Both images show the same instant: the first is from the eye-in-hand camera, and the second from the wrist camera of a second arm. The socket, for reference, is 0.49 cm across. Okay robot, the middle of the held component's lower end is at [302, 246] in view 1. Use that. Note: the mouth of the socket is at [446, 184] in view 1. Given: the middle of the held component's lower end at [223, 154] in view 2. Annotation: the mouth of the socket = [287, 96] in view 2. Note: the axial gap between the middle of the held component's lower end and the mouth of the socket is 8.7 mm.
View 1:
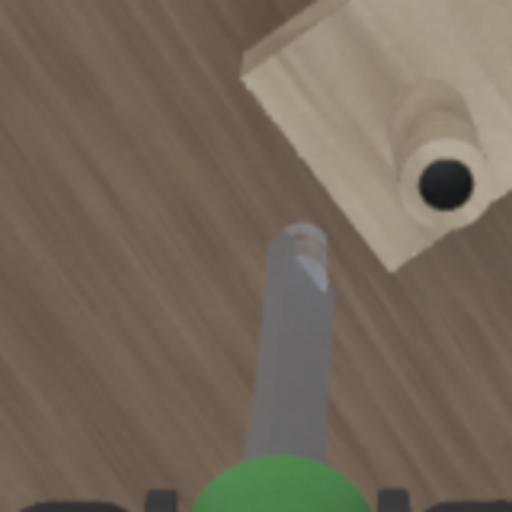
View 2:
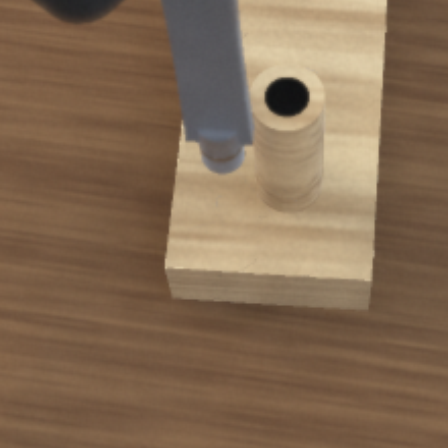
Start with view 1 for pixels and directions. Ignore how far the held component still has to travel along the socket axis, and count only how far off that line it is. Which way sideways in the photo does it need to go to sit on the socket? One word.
right

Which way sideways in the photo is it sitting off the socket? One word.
left

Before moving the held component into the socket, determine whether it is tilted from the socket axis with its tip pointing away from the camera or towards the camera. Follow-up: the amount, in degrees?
1° towards

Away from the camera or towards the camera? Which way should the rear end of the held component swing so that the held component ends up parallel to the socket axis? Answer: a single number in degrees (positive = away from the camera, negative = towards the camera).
-1

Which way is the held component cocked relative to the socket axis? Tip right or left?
right

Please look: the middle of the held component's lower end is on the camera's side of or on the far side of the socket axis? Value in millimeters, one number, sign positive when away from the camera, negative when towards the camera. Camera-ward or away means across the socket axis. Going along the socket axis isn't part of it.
0.6

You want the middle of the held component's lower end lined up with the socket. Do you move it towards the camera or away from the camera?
towards
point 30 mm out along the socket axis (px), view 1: [481, 308]
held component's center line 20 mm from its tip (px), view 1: [295, 343]
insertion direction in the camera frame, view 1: [-0.05, -0.26, 0.96]
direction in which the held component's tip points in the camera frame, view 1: [-0.01, -0.29, 0.96]
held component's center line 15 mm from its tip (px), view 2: [212, 86]
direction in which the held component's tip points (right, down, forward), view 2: [-0.01, 0.37, 0.93]
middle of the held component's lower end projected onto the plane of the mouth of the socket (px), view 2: [228, 191]
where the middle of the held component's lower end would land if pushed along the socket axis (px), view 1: [301, 214]
